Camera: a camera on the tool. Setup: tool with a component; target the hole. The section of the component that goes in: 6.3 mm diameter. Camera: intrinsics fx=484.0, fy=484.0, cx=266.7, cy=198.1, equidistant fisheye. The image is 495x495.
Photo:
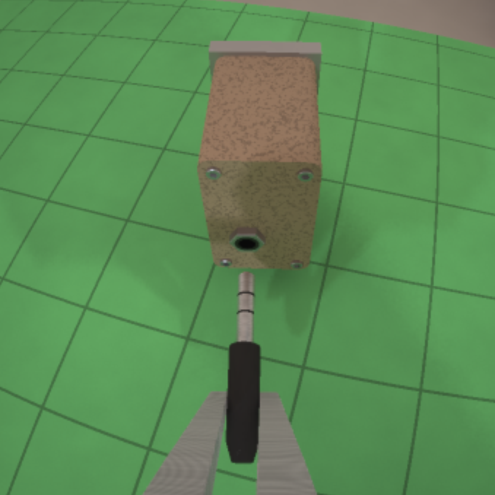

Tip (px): (246, 274)
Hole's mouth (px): (247, 244)
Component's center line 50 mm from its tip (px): (243, 401)
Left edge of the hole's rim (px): (238, 243)
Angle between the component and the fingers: 50°
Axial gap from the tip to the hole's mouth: 12 mm
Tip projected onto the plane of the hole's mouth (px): (248, 248)

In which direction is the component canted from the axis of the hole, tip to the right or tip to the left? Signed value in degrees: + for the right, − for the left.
-1

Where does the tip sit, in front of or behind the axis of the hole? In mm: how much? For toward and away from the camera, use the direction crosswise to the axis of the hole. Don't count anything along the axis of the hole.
Behind, 4 mm

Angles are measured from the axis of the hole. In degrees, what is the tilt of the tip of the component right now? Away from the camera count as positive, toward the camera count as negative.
+3°
